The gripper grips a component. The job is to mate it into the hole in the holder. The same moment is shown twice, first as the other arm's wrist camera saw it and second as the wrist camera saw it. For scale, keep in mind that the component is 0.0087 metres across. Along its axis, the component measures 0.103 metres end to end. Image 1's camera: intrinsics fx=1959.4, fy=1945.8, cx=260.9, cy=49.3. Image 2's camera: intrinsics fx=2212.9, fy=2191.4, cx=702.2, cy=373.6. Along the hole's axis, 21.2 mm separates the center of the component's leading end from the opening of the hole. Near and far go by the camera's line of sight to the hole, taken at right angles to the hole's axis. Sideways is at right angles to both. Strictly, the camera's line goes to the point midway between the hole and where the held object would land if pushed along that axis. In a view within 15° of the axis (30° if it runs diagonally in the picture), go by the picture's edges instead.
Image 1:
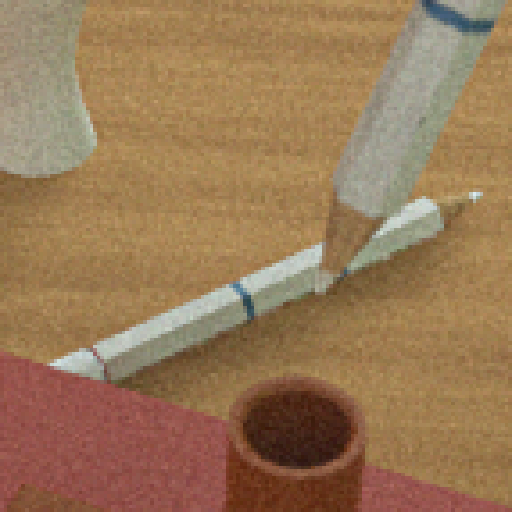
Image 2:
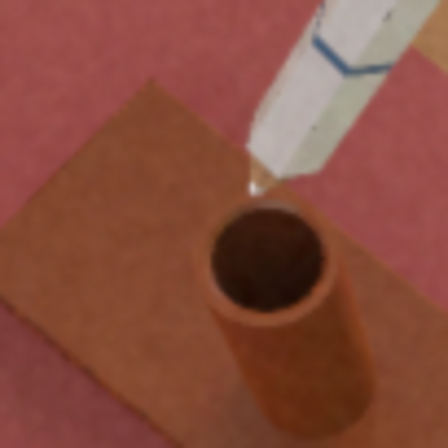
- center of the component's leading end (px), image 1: (319, 291)
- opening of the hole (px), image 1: (297, 425)
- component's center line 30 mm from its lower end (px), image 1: (425, 73)
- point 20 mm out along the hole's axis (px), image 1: (305, 302)
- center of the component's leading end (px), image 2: (254, 190)
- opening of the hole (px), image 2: (266, 257)
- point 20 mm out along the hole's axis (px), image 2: (241, 194)
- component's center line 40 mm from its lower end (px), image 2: (363, 25)
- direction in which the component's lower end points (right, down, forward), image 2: [-0.42, 0.31, 0.85]
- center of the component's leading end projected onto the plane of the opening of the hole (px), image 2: (279, 258)
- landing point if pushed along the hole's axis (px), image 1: (309, 422)
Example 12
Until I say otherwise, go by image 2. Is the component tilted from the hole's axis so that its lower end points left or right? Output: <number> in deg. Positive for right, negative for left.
-21
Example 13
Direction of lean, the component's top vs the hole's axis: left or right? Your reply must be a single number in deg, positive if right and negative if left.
21
